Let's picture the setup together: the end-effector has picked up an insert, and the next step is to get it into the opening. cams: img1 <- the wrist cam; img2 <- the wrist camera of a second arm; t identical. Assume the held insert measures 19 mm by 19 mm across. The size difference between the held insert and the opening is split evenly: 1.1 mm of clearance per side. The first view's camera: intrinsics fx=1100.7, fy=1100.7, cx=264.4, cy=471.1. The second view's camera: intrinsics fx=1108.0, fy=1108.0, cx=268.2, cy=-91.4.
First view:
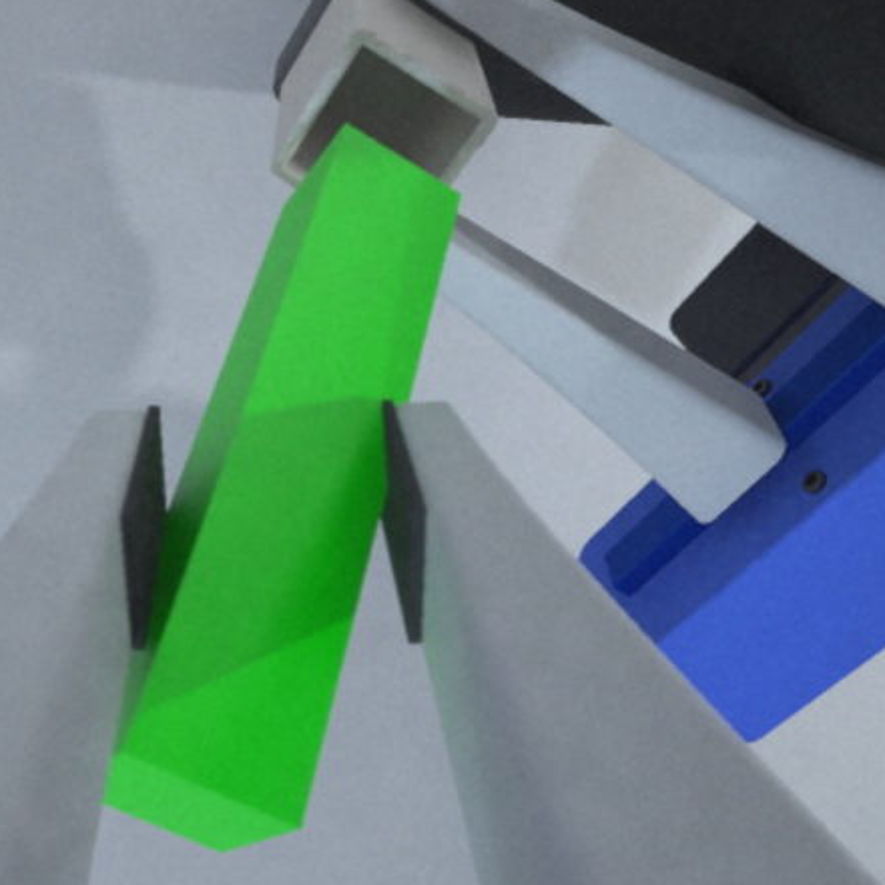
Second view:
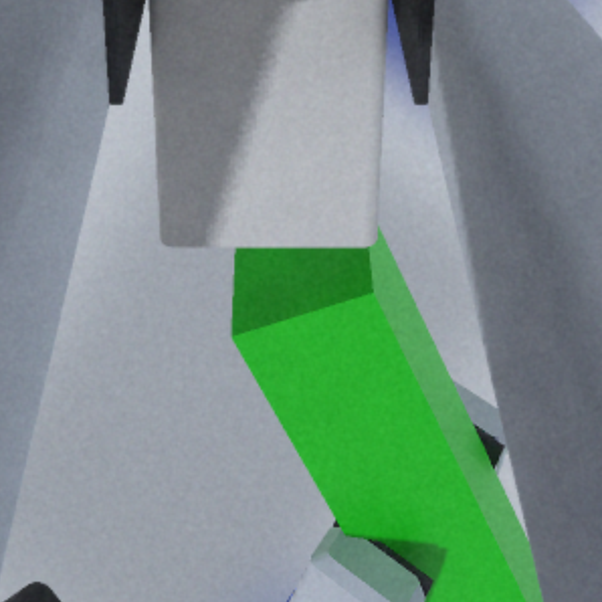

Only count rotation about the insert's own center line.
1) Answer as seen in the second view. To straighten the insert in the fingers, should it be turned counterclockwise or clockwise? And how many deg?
clockwise, 28°
